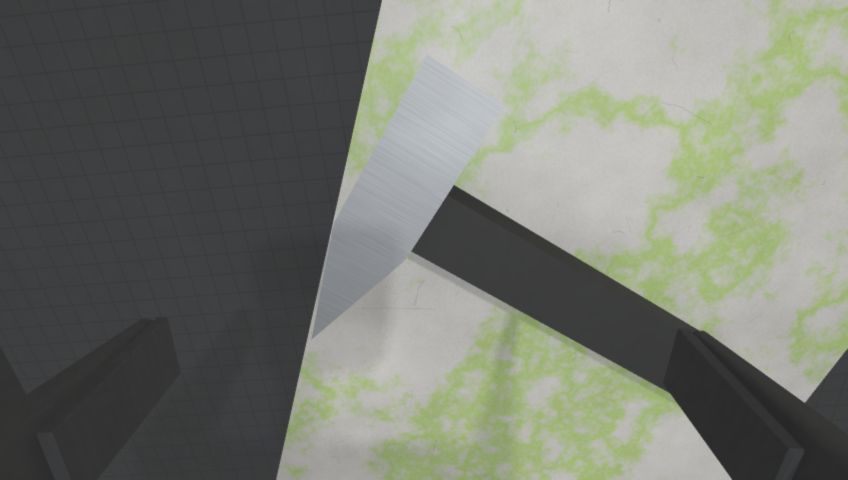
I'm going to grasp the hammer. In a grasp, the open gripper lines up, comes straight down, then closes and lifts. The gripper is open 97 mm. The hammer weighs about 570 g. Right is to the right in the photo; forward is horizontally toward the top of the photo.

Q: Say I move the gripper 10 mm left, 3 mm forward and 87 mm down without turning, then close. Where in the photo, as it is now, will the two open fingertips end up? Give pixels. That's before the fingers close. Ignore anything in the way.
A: [270, 200] and [528, 205]

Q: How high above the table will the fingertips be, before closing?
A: 10 mm

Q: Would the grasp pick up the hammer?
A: Yes.

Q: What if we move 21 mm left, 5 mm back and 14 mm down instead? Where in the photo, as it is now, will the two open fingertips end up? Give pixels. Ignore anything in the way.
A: [122, 326] and [544, 335]

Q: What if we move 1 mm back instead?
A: [176, 349] and [667, 360]
